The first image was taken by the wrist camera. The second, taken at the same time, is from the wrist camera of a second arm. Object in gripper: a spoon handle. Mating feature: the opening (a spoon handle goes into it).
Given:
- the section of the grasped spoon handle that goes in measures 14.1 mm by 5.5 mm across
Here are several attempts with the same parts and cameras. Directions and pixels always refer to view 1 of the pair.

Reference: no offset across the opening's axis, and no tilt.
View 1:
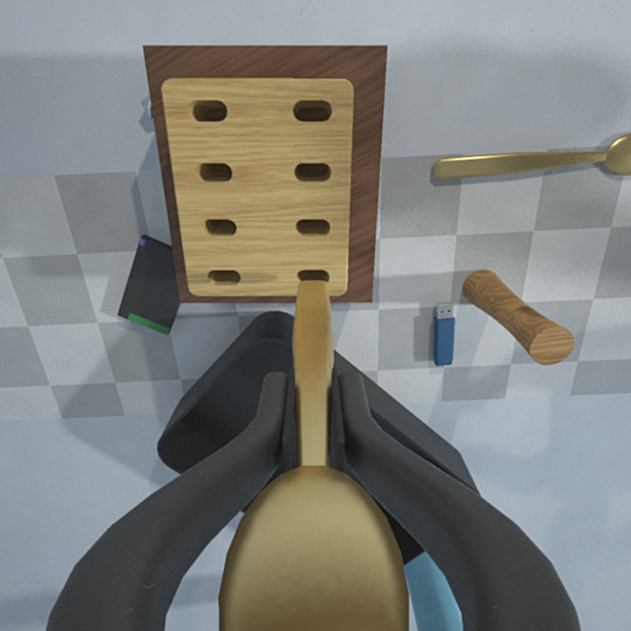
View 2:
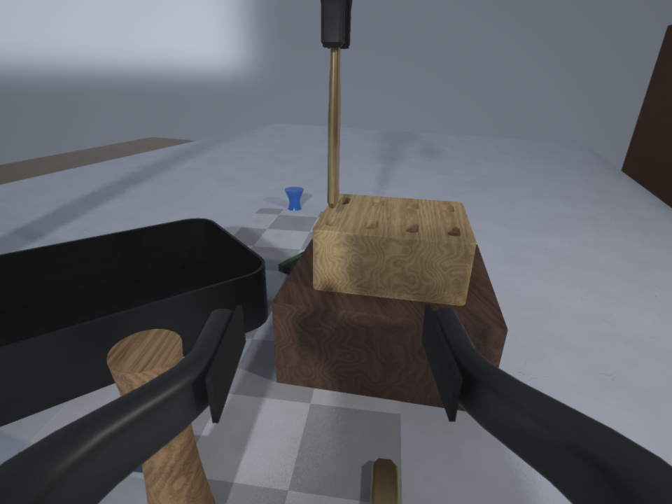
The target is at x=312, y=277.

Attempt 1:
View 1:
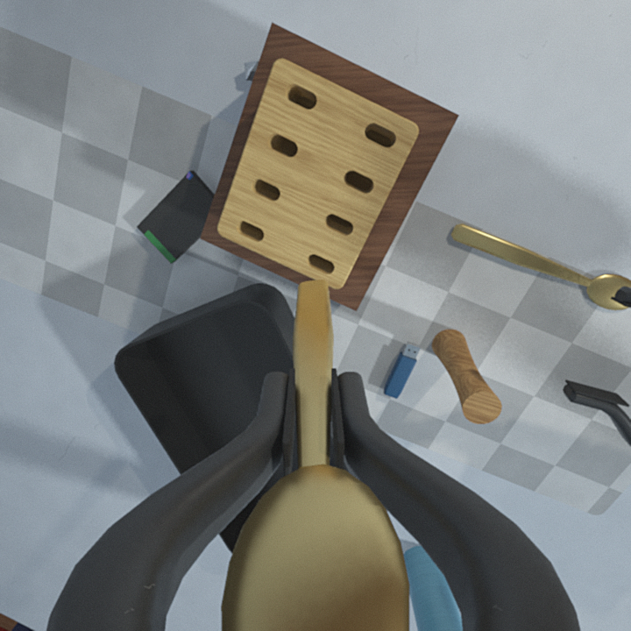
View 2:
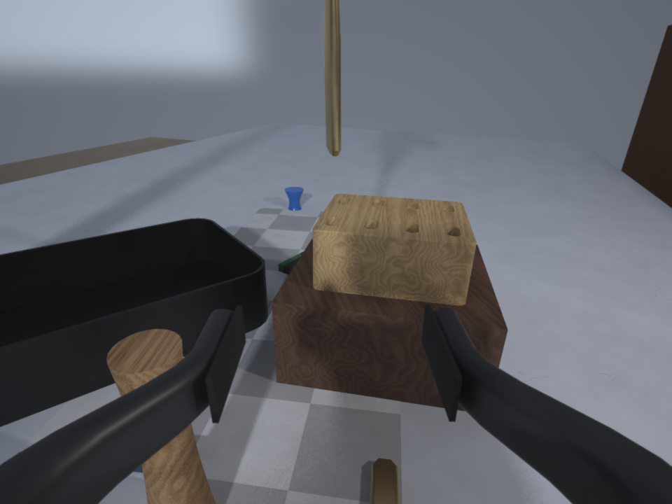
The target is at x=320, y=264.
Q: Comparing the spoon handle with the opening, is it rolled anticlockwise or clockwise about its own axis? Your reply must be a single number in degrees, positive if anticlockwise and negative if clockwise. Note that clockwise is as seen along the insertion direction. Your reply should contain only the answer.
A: 32.8
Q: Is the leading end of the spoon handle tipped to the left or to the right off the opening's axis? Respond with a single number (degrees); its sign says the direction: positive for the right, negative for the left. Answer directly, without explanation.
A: -6.6
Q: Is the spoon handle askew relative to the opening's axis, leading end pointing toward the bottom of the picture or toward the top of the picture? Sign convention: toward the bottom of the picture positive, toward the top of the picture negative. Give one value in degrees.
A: -3.3
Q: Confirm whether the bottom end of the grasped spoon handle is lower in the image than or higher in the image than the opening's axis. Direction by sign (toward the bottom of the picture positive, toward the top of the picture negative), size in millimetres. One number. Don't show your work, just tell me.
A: 0.2
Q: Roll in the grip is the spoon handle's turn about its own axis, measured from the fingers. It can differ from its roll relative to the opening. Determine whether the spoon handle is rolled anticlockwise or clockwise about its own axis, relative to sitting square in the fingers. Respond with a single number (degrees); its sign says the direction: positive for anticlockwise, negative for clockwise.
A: 8.8

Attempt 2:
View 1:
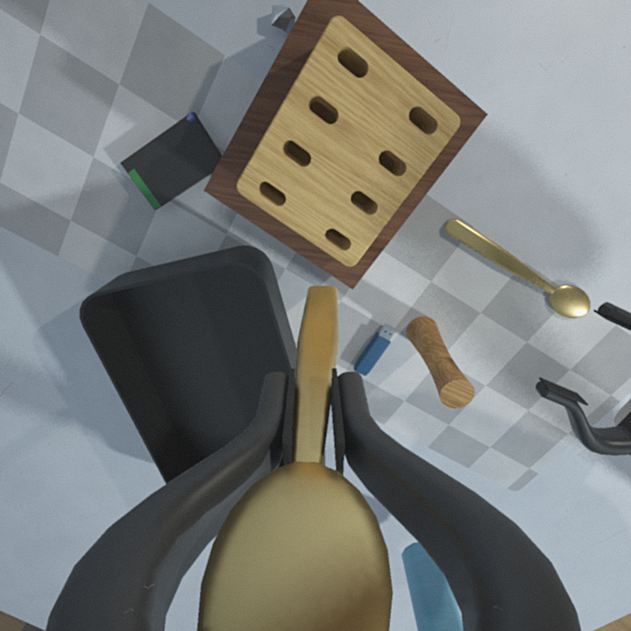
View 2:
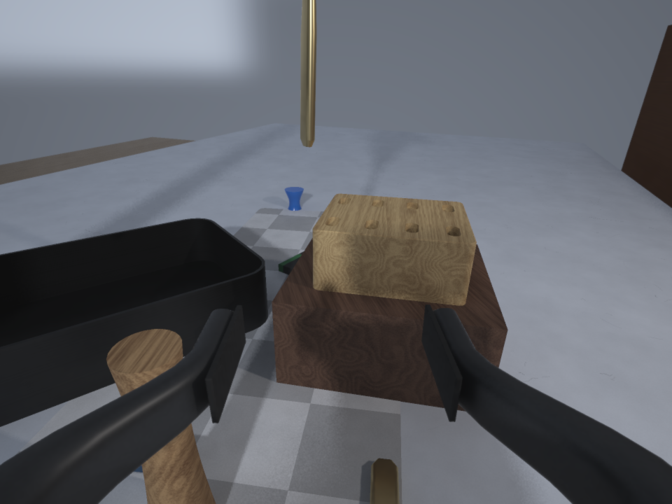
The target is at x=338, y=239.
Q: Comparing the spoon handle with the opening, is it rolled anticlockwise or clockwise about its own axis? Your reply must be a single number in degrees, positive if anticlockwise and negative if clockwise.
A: 34.5
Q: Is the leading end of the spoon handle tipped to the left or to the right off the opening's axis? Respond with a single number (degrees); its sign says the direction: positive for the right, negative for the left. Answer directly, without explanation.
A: 2.5
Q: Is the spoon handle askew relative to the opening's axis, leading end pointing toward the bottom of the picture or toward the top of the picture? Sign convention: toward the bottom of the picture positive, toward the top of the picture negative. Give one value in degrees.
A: 2.4
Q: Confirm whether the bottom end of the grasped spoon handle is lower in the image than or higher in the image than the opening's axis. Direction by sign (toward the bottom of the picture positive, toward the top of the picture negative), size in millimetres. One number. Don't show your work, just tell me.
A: 13.1
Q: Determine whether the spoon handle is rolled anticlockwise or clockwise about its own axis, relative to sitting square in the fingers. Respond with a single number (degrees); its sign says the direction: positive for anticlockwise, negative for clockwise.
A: -0.1
